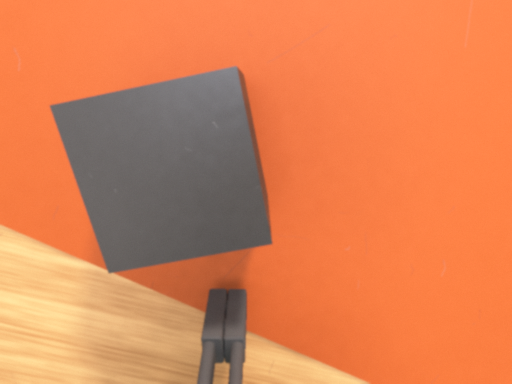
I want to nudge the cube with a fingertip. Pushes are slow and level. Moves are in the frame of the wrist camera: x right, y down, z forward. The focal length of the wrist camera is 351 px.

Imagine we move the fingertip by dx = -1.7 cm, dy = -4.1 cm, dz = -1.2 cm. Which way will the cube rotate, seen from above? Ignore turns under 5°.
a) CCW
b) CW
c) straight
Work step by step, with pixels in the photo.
The push goes from (228, 300) to (174, 183).
In the photo, it goes mostly up.
The center of mass is at (185, 161). Projected to the push's height, it's at (192, 153).
The push's line passes left of the center of mass.
Pushing up, left of the center of mass, turns it clockwise.
Answer: b
